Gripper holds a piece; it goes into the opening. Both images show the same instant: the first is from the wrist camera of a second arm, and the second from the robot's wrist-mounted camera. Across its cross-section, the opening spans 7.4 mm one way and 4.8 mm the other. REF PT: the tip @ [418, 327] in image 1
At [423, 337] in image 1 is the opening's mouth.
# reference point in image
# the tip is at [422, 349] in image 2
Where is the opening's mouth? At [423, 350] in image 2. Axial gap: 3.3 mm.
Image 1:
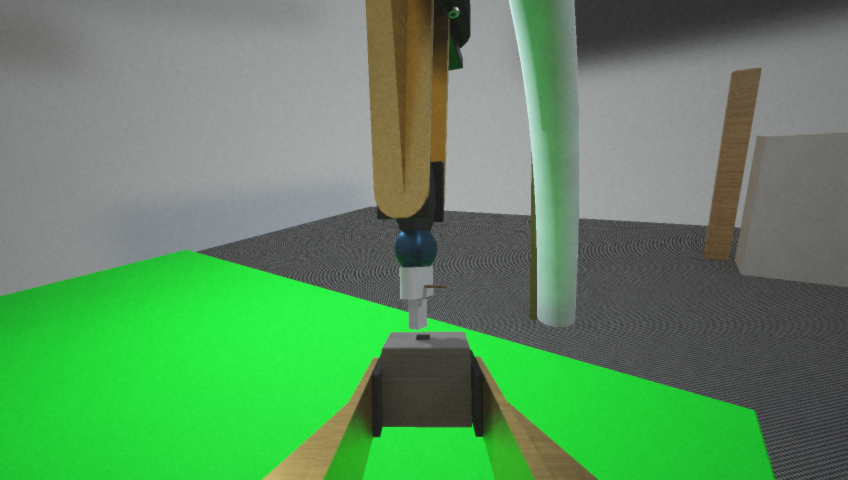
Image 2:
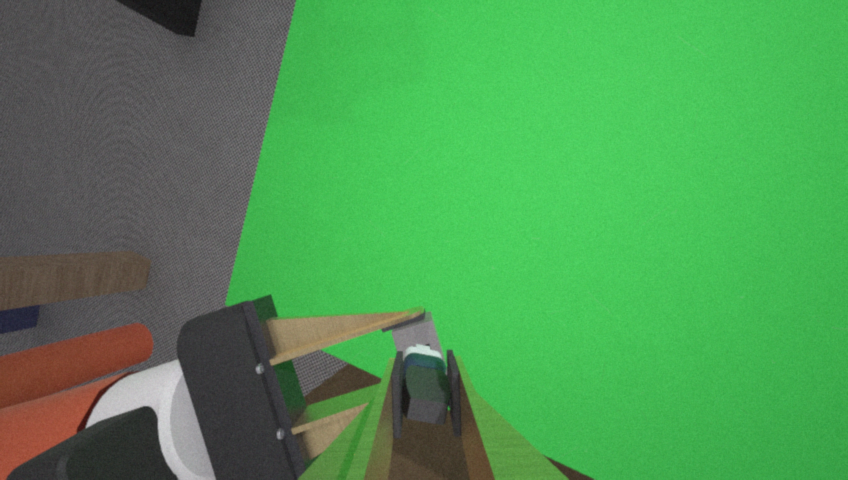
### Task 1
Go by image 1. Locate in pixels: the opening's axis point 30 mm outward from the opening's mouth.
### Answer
[422, 252]
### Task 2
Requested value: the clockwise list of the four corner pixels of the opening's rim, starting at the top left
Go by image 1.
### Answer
[416, 334], [429, 334], [429, 340], [415, 340]
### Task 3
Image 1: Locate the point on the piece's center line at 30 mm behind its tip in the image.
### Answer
[416, 243]
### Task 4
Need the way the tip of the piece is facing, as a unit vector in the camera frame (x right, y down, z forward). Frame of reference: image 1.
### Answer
[0.02, 1.00, -0.06]
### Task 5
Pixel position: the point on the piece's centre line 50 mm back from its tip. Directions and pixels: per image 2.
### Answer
[425, 393]
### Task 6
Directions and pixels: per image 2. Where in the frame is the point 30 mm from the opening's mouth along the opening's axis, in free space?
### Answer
[423, 373]
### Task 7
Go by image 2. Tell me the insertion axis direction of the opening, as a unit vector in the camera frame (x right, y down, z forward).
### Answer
[0.00, 0.02, 1.00]
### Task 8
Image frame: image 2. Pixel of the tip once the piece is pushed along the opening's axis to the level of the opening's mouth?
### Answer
[422, 347]
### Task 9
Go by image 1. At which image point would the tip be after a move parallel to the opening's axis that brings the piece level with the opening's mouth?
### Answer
[418, 337]
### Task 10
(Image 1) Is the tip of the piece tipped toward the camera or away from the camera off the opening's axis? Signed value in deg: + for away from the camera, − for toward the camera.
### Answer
-1
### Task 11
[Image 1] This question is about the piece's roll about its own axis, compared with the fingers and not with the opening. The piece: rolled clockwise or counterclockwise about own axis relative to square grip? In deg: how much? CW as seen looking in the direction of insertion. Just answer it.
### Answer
Clockwise, 13°
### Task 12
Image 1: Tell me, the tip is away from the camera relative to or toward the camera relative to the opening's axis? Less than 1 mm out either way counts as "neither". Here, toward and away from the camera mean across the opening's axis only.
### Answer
neither
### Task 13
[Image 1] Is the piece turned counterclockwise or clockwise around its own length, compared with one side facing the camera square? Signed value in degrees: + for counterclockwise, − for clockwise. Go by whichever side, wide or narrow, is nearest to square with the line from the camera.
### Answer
-31
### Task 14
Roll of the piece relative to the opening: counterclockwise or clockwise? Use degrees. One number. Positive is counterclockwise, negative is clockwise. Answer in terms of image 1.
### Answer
-27
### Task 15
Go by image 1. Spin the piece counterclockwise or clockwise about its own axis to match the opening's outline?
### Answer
Counterclockwise
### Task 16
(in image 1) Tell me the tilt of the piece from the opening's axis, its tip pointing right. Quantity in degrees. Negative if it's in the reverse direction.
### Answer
+1
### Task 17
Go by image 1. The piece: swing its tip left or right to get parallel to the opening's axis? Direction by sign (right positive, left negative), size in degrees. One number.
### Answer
-1
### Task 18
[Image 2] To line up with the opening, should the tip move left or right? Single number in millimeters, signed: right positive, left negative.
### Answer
+0.5
